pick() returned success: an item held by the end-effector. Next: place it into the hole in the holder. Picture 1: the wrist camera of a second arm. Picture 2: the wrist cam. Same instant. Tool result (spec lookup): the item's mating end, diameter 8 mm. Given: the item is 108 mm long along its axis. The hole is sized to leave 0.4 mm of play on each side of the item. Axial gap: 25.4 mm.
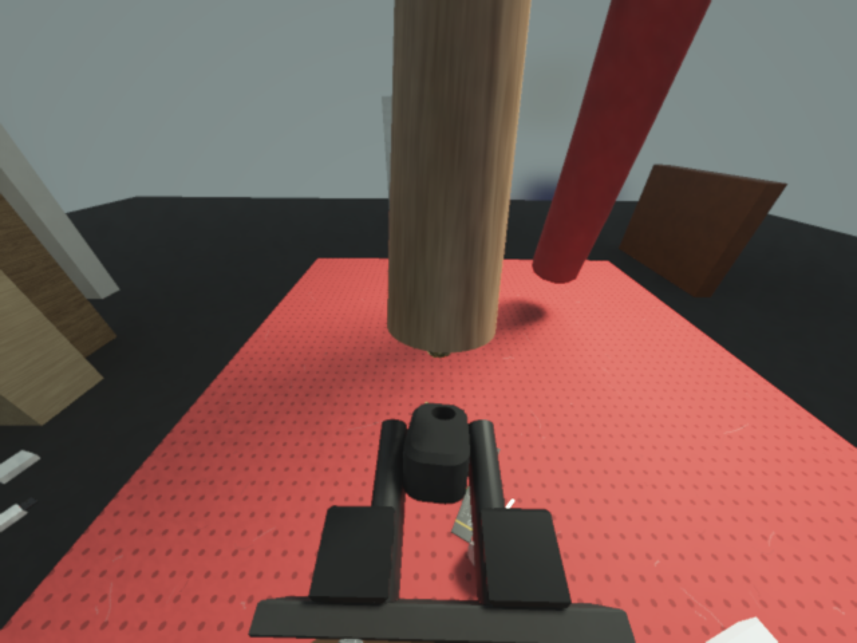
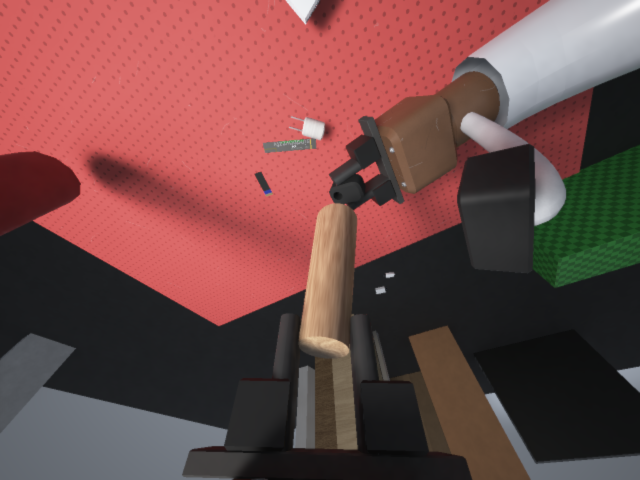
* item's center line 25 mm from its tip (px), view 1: [443, 276]
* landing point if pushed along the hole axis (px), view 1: [435, 421]
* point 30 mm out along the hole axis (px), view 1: [447, 333]
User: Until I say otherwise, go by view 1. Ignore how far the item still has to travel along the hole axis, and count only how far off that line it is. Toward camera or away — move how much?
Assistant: 5 mm away from the camera.
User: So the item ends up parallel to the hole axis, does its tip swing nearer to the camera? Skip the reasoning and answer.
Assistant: yes
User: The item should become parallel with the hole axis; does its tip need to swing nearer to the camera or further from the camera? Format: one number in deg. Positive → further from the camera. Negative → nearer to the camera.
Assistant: -11
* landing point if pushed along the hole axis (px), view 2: [344, 196]
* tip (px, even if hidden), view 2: [337, 214]
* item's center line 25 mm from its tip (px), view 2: [335, 232]
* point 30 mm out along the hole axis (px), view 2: [329, 216]
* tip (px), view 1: [439, 351]
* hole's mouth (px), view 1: [443, 412]
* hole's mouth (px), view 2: [337, 196]
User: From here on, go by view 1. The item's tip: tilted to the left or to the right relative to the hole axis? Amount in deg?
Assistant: 1° left
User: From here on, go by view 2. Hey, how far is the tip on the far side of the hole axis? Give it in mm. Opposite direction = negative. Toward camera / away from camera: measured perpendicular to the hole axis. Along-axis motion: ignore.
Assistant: -2
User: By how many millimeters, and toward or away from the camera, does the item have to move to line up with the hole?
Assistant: 2 mm away from the camera.
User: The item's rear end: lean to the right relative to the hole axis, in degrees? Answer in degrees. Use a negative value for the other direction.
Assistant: 8
